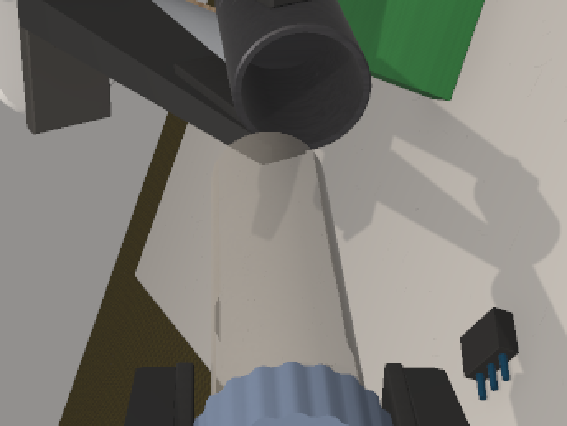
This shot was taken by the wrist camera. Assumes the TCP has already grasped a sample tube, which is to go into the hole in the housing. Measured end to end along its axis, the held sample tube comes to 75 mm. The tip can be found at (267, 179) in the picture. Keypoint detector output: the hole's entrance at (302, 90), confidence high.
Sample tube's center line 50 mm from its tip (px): (284, 360)
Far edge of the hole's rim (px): (315, 142)
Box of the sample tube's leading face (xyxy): [217, 134, 318, 223]
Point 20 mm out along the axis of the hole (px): (320, 143)
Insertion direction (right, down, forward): [-0.04, -0.42, 0.91]
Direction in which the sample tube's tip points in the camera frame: [0.02, -0.42, 0.91]
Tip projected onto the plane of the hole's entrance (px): (266, 176)
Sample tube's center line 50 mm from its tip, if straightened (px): (307, 359)

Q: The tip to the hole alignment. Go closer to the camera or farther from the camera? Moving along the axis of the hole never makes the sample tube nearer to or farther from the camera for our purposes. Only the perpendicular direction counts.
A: Closer

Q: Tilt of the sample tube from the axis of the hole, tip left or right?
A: Right

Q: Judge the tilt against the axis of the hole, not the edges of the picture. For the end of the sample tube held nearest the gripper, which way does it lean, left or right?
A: left
